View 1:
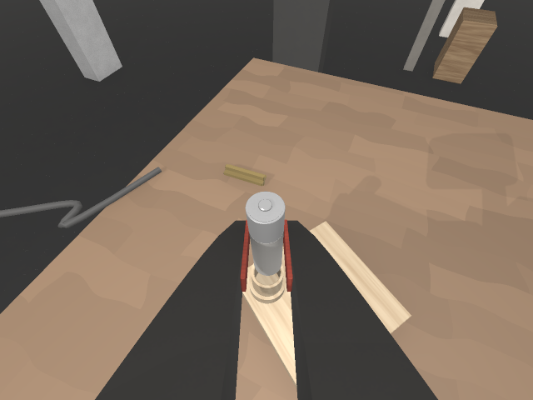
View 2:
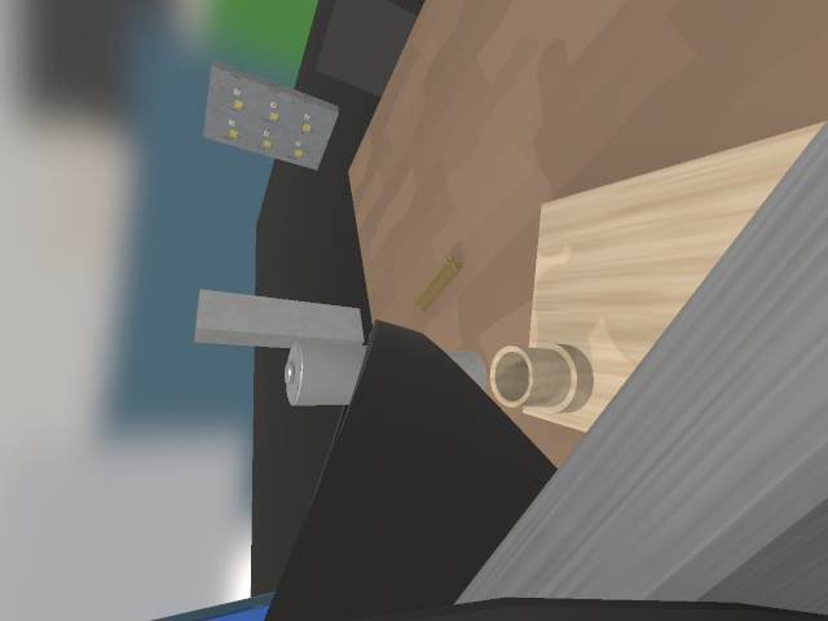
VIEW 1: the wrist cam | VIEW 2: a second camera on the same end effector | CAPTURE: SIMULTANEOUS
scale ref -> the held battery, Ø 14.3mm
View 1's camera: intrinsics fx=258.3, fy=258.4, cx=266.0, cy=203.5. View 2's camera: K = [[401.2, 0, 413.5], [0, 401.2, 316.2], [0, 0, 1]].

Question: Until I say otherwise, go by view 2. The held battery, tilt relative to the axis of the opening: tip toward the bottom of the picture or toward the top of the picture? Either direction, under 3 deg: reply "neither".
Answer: neither
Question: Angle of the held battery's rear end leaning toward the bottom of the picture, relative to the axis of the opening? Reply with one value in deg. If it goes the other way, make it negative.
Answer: 1
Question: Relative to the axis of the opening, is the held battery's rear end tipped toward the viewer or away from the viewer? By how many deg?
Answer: 1 deg away
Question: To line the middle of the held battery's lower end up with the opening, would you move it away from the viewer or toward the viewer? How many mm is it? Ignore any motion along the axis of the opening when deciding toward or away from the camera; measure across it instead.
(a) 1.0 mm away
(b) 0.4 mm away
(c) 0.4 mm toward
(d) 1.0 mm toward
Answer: a
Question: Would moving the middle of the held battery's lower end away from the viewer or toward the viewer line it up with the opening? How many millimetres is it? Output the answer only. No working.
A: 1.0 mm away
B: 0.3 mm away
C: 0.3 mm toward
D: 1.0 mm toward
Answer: A
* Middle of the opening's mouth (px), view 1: (267, 271)
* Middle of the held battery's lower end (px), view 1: (267, 262)
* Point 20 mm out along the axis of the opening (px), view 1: (267, 256)
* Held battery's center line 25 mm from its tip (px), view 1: (266, 239)
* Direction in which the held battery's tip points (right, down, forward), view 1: [0.02, 0.58, 0.81]
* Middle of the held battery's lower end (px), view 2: (471, 376)
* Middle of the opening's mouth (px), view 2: (510, 376)
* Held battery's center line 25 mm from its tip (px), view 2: (392, 375)
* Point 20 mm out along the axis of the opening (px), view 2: (457, 374)
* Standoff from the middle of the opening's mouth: 15.6 mm
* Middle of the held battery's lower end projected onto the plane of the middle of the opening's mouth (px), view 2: (512, 378)
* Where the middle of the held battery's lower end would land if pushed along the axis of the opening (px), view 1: (267, 273)
